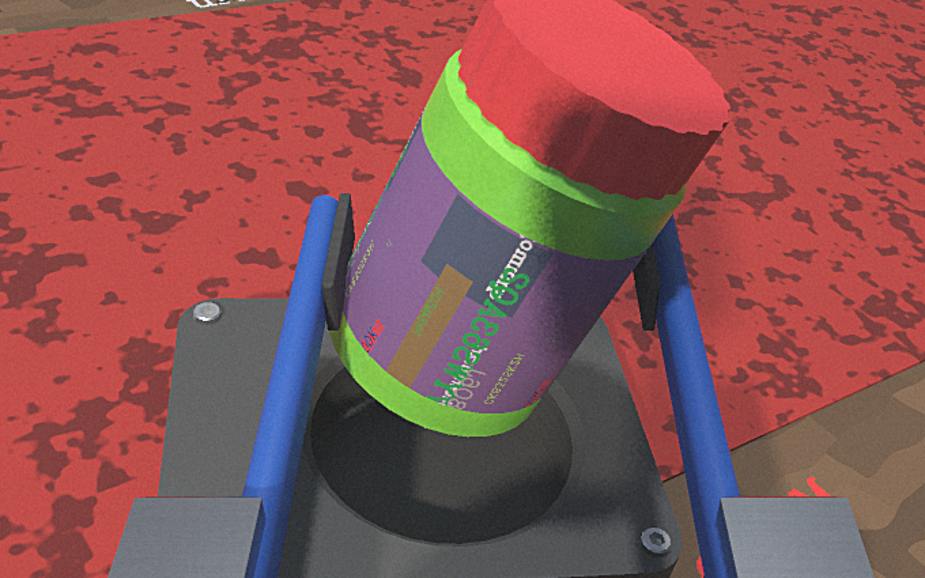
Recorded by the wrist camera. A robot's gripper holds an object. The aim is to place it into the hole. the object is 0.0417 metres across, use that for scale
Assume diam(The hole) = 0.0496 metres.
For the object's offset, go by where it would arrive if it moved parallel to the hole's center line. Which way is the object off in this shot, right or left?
It's off to the left.
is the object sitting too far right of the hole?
no
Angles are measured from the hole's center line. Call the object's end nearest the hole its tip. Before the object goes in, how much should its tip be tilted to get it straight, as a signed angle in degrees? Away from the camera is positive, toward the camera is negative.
+2°
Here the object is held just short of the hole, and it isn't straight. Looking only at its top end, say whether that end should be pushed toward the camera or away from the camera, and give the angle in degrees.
Toward the camera, 2°
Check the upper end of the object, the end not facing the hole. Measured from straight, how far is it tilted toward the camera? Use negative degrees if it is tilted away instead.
-2°
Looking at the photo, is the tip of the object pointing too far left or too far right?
It's pointing too far left.
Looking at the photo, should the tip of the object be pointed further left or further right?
It should be pointed further right.
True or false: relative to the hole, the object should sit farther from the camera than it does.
False
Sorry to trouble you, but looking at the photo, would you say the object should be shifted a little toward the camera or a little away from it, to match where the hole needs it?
toward
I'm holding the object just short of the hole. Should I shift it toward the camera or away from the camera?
I should shift it toward the camera.
